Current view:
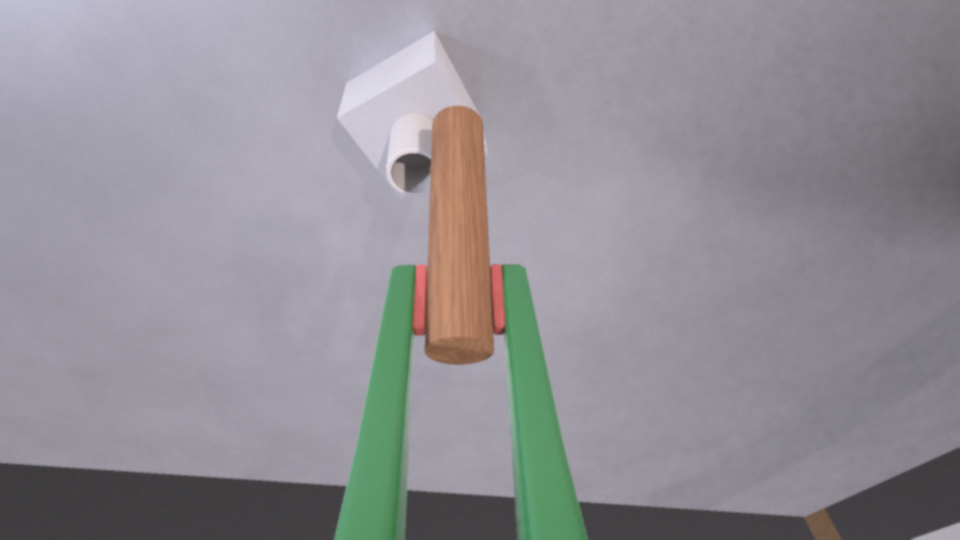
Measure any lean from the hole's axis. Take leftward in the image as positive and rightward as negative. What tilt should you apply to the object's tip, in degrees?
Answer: 2.0°

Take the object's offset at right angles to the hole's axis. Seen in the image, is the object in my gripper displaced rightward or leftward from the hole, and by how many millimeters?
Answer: Rightward, 13.5 mm

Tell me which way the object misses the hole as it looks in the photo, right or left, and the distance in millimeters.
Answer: Right, 13.5 millimeters

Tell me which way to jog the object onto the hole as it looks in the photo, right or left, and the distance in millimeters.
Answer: Left, 13.5 millimeters

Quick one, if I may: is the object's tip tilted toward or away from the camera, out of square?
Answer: Toward

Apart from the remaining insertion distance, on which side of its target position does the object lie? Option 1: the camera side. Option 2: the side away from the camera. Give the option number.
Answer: 1

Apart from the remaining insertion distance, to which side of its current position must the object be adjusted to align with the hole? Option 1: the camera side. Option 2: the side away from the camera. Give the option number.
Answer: 2
